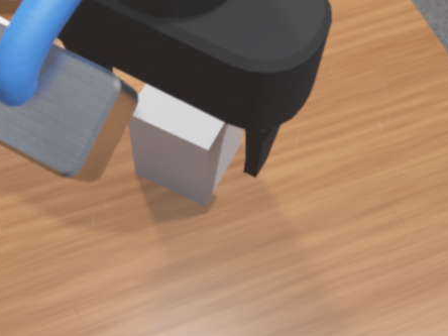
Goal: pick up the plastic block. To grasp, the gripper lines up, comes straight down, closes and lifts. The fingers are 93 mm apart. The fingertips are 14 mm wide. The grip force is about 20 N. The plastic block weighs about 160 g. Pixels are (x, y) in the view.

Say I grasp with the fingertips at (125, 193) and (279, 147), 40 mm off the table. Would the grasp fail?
Yes
